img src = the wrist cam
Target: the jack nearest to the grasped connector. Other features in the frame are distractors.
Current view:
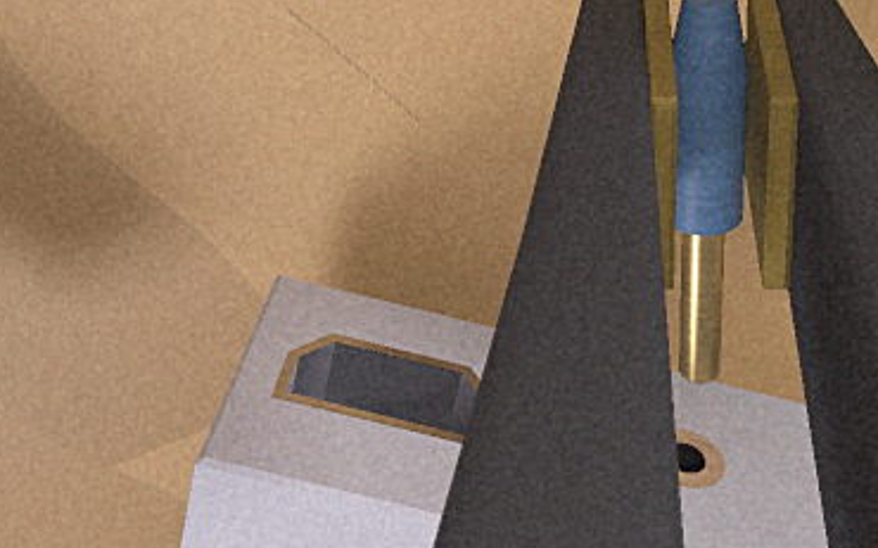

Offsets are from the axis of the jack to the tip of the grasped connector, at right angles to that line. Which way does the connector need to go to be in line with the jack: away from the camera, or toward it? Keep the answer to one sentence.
It needs to go toward the camera.

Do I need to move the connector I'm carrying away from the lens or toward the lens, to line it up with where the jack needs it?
I need to move it toward the lens.

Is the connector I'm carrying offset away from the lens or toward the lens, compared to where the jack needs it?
It's offset away from the lens.

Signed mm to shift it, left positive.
-1.1 mm

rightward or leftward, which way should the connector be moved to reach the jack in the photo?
rightward

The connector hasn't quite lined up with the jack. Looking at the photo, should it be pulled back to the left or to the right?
It should be pulled back to the right.

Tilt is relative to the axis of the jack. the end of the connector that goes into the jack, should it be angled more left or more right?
left
